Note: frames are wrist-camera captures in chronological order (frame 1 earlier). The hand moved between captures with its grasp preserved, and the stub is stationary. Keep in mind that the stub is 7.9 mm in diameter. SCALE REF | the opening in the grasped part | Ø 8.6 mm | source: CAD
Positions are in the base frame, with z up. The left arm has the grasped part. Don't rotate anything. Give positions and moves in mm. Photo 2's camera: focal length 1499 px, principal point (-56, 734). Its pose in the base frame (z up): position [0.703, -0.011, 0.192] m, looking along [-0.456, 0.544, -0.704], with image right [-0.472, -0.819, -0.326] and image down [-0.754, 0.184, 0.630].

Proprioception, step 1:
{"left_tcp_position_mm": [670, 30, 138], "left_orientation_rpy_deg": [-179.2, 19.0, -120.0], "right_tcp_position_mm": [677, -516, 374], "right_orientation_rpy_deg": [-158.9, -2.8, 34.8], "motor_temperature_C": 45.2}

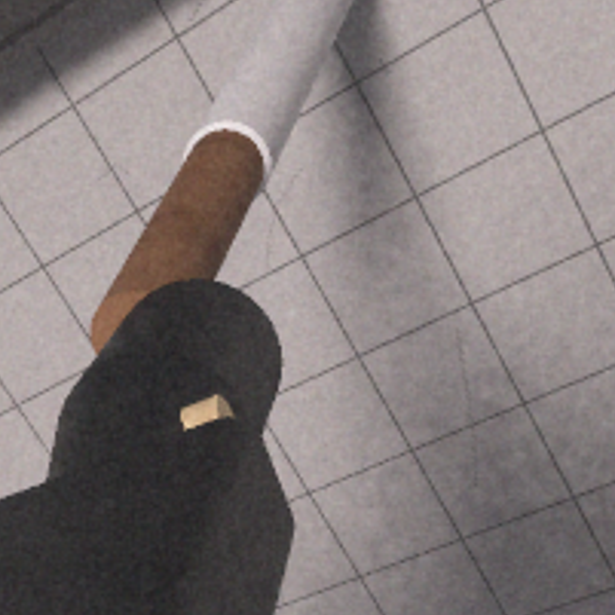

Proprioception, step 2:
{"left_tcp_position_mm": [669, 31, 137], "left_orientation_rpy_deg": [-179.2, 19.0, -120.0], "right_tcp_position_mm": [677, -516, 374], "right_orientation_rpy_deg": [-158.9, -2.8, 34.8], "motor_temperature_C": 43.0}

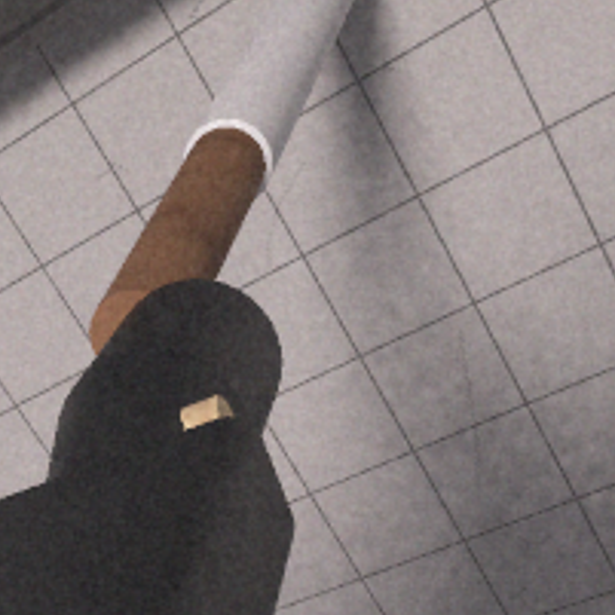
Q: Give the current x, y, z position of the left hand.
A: [669, 31, 137]
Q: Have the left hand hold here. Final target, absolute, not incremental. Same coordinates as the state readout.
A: [669, 31, 137]
